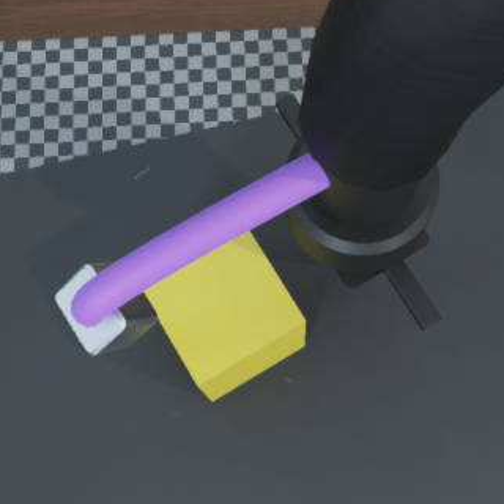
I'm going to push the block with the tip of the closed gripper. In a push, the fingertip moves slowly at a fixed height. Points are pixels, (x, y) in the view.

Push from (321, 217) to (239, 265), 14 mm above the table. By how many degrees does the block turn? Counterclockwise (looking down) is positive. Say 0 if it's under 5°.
11

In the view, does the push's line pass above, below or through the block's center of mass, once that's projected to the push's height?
Above it

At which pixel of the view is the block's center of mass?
(226, 316)

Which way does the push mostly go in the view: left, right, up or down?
left
